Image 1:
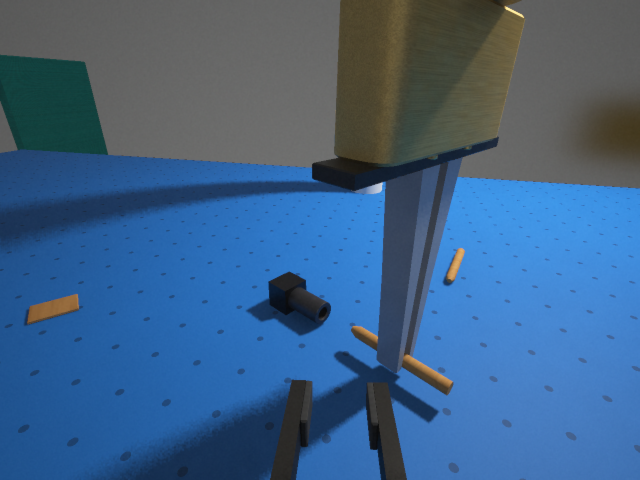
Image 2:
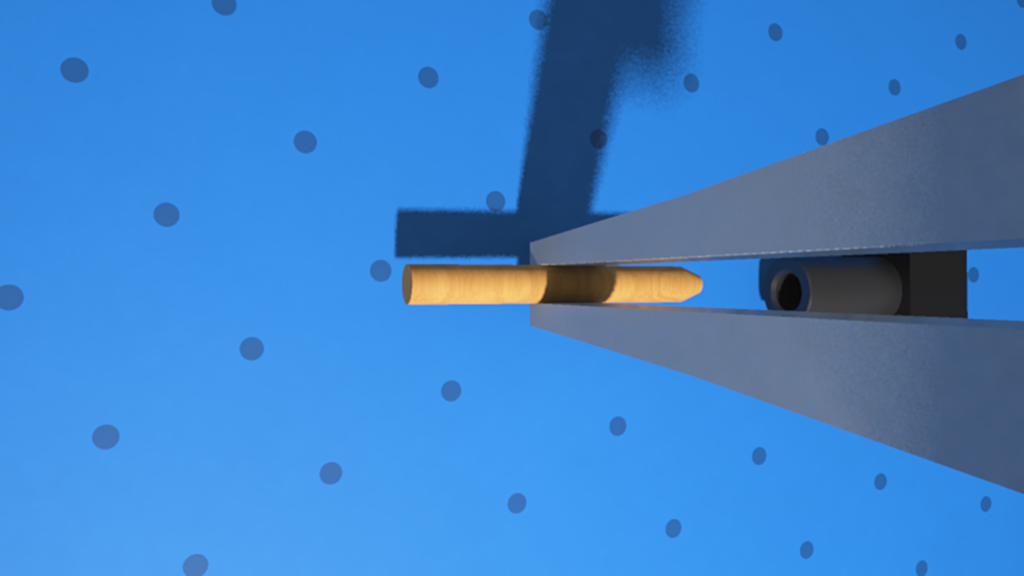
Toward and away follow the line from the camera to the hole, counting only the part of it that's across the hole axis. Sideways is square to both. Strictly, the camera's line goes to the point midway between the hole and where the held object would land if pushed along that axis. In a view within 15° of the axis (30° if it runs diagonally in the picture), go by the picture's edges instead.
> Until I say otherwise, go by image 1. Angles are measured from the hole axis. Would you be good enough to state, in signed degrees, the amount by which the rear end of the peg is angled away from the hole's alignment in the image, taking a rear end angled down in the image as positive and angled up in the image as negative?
+2°
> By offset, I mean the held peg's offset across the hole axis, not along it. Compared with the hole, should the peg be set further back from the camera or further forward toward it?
Further back
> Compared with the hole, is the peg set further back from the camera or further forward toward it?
Further forward
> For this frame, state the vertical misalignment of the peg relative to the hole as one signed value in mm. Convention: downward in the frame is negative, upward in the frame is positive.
+1.1 mm
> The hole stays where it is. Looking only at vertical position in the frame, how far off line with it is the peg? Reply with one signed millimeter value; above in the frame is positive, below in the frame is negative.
+1.1 mm
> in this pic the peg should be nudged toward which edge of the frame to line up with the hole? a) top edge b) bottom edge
b
